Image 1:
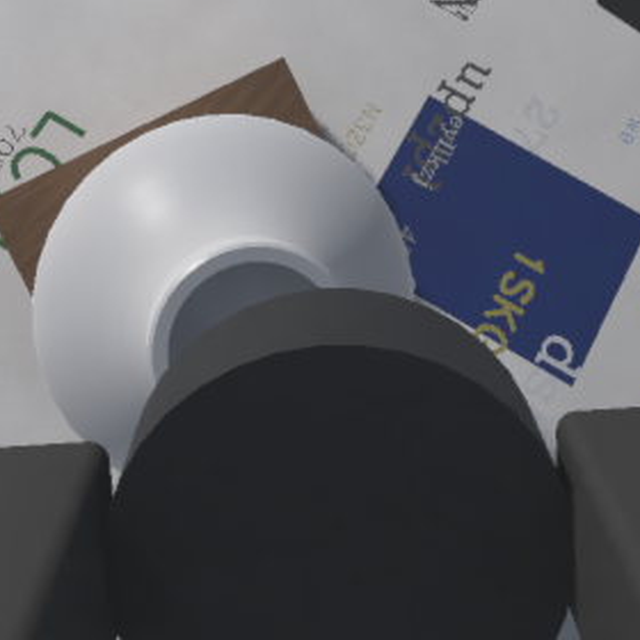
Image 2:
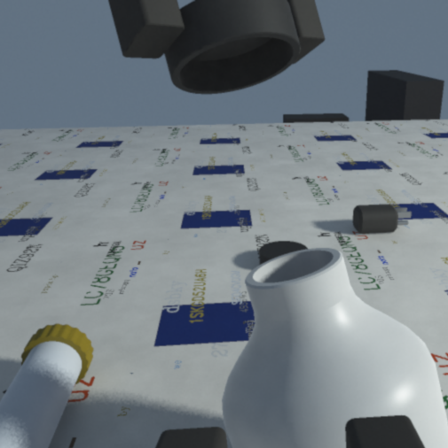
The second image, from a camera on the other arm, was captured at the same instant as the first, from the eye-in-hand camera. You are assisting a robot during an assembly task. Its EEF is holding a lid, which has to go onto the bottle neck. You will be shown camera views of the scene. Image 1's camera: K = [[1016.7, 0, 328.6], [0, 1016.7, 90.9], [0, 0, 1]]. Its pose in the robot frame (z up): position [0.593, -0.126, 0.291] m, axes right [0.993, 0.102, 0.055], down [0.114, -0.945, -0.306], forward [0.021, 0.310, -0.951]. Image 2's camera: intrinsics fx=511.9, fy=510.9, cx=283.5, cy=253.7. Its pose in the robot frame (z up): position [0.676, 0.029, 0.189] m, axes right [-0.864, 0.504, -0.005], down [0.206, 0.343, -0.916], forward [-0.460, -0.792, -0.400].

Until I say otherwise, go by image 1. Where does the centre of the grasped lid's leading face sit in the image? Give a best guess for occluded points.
[336, 483]
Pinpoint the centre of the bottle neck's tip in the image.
[256, 349]
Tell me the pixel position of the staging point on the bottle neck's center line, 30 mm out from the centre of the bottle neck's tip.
[281, 392]
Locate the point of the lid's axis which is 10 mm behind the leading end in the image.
[338, 542]
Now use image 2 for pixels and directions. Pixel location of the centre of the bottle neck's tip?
[292, 265]
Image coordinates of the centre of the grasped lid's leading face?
[236, 67]
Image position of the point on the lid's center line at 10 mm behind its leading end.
[229, 37]
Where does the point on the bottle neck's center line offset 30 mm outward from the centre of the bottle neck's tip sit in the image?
[270, 186]
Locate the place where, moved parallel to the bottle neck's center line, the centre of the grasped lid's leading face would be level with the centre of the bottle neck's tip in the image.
[293, 265]
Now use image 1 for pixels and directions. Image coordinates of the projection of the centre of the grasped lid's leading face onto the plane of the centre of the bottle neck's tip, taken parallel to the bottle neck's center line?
[255, 347]
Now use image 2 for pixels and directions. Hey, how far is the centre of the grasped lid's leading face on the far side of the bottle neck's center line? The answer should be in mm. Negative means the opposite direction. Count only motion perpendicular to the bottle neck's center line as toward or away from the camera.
-0.3
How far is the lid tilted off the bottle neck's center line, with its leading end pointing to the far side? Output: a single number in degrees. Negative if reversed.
-17
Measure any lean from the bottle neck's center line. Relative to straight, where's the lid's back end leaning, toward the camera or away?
It's leaning away from the camera.
